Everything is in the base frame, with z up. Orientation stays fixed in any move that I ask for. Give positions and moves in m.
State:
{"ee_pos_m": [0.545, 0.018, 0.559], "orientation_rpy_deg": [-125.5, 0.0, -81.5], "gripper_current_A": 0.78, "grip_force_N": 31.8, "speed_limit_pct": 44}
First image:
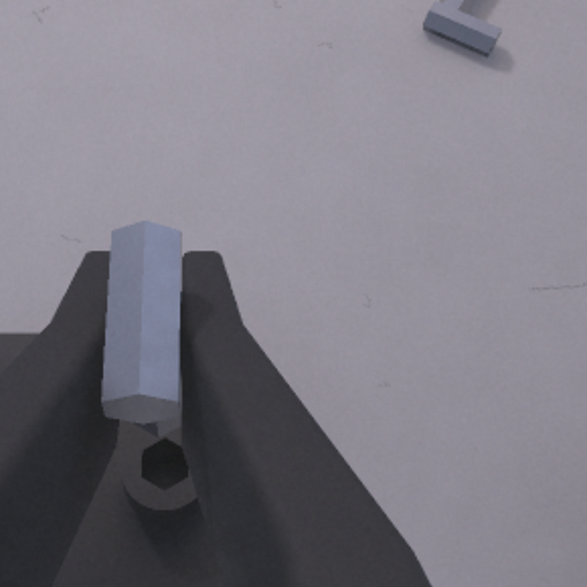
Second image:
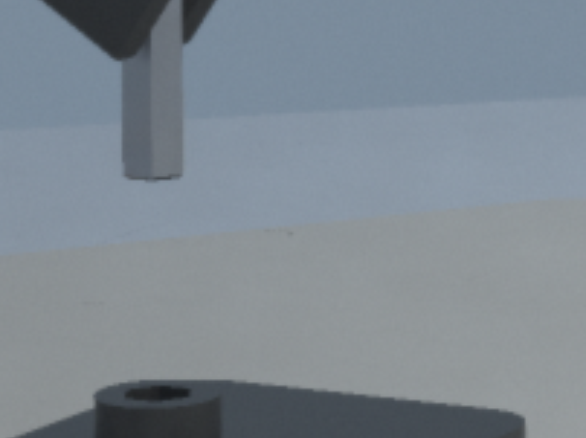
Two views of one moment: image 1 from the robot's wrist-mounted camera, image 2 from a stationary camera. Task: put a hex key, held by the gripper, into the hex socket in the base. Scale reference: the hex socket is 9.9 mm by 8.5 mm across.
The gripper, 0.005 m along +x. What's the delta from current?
[0.005, 0.000, 0.000]
